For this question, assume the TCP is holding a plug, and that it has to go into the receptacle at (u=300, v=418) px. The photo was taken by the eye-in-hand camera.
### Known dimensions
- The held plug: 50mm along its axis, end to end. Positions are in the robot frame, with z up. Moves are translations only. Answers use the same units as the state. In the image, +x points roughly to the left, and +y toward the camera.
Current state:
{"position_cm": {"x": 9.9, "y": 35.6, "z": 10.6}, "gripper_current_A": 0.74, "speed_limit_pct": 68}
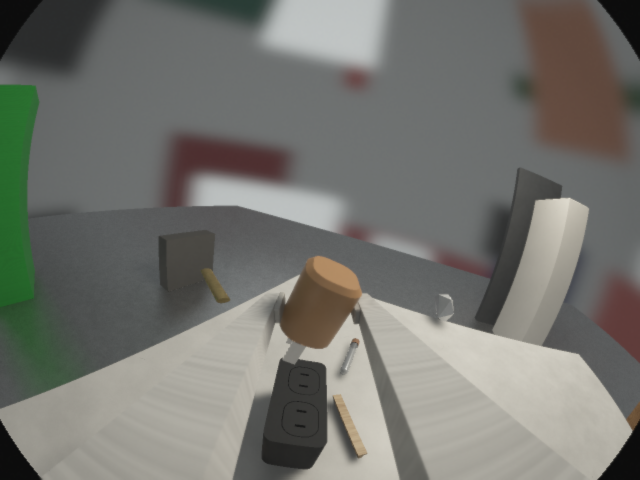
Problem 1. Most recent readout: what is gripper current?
0.74 A

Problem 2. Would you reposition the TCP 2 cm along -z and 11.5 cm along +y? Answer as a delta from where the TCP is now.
{"x": 0.0, "y": 11.5, "z": -2.0}

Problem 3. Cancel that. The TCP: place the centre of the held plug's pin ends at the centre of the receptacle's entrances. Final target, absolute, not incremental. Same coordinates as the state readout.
{"x": 8.4, "y": 35.6, "z": 4.6}
